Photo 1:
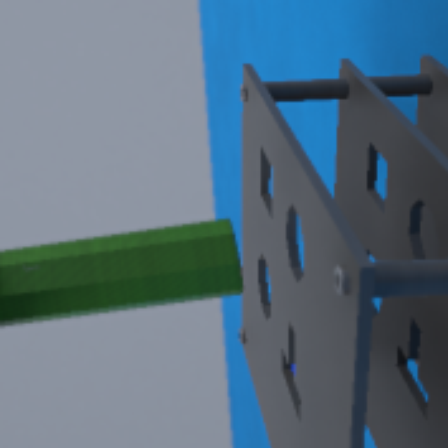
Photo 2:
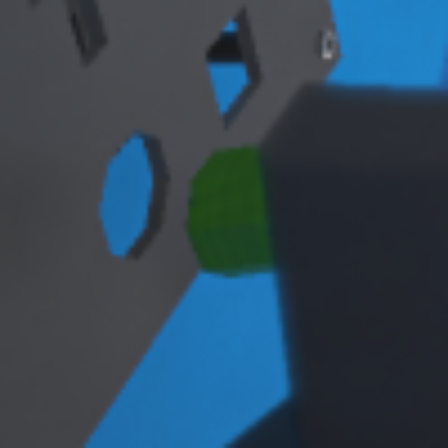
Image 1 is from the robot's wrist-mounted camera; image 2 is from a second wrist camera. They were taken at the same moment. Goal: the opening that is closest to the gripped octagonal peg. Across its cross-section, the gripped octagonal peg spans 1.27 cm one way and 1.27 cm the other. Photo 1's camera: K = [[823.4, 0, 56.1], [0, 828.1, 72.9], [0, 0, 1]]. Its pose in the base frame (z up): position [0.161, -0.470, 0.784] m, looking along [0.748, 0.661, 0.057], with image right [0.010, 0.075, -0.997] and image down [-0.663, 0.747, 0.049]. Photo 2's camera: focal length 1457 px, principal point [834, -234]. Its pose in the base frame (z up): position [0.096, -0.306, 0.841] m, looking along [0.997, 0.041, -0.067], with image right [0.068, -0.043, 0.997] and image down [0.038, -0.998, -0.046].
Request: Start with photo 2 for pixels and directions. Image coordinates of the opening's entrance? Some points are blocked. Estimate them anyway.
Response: [136, 194]
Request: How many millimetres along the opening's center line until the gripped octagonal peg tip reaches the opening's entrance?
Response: 11.3 mm
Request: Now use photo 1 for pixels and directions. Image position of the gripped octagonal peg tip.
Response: [236, 255]
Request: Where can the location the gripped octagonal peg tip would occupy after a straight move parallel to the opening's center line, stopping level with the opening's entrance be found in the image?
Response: [299, 253]
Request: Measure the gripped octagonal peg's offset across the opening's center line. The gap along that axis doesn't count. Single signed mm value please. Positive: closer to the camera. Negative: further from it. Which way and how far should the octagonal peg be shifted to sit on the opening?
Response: -3.3
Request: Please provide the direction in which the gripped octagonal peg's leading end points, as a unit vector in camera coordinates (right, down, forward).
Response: [0.98, -0.16, -0.10]
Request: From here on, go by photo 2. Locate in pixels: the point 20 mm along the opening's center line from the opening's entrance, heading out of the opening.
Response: [310, 190]
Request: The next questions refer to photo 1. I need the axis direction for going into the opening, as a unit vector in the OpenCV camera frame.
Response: [1.00, -0.05, -0.06]
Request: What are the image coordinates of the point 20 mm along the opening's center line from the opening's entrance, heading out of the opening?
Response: [185, 247]
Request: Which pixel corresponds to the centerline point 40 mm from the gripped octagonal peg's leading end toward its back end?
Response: [19, 286]
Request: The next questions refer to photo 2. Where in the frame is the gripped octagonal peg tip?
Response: [219, 214]
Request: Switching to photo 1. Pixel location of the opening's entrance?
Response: [294, 243]
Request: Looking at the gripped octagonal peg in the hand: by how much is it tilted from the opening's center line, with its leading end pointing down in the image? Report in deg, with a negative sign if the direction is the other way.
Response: -6
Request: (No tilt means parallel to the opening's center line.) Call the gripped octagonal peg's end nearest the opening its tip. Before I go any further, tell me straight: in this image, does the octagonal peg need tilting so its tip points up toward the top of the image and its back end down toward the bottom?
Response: No
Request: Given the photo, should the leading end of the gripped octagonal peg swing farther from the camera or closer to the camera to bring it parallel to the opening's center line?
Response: farther
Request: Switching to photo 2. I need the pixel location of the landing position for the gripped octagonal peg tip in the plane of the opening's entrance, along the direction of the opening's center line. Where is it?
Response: [119, 216]
